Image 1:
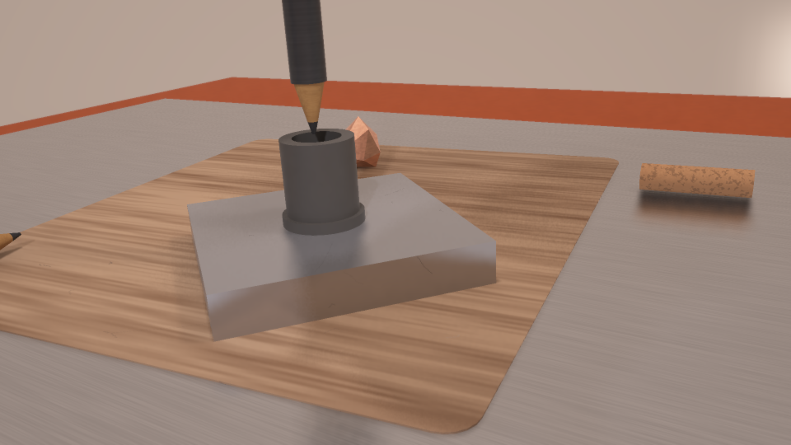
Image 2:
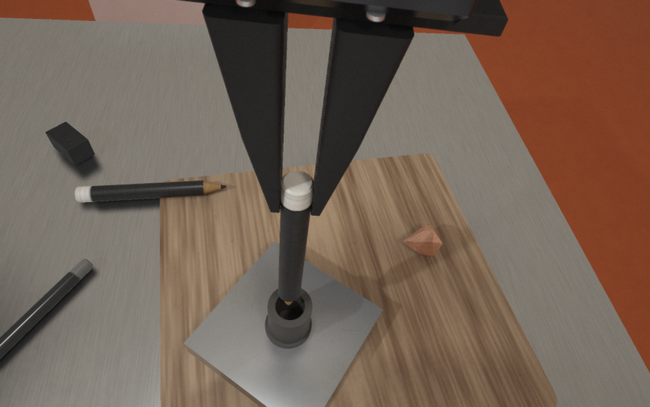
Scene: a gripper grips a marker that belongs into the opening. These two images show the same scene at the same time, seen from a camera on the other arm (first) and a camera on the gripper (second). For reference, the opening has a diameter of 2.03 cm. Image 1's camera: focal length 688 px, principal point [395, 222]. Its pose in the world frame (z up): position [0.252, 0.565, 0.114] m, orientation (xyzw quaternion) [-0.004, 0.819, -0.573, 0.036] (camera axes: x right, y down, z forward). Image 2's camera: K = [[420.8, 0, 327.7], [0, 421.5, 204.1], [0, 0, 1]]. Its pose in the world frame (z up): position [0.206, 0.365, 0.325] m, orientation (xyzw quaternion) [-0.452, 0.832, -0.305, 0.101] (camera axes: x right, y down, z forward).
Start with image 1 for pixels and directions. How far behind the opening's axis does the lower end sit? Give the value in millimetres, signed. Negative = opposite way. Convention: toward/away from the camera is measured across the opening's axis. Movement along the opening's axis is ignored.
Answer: -0.9
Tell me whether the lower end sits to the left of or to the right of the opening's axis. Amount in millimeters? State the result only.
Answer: Left, 0.9 mm
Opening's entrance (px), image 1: [316, 136]
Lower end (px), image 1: [314, 134]
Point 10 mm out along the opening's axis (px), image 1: [314, 112]
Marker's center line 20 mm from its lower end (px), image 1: [309, 83]
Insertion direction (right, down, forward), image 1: [0.05, 0.94, 0.34]
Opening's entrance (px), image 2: [290, 305]
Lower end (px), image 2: [288, 304]
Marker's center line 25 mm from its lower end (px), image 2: [289, 288]
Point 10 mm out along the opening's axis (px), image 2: [290, 299]
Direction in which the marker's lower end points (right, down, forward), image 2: [-0.11, 0.60, 0.79]
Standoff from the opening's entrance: 1.4 mm
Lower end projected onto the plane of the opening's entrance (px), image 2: [288, 305]
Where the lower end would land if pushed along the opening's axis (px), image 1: [314, 137]
